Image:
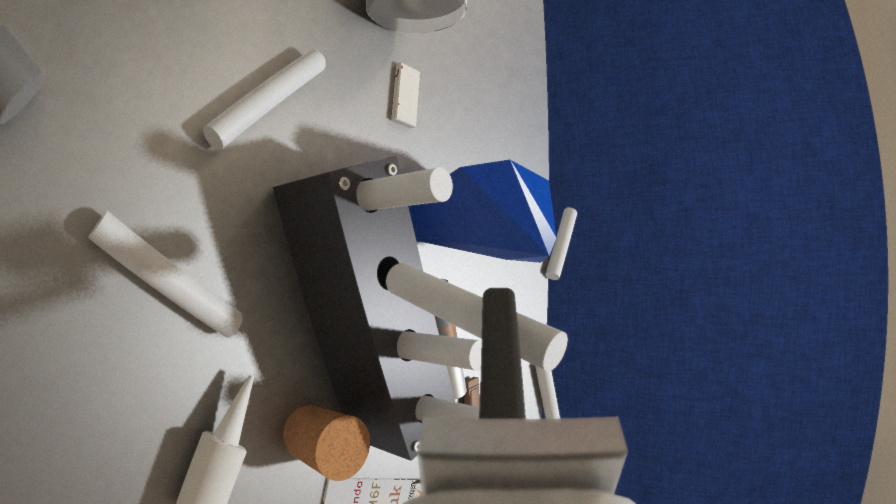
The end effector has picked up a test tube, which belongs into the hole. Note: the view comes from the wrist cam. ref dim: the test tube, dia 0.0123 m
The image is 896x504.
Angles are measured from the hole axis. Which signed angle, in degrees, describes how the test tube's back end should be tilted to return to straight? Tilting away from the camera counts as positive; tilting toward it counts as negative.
+2°
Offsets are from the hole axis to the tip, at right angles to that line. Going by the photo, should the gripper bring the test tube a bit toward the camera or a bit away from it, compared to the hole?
A bit away from the camera, 14 mm.
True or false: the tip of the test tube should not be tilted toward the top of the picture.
True
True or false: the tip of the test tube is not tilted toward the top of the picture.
False
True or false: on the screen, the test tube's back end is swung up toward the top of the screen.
False
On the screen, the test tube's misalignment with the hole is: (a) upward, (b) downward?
(b) downward
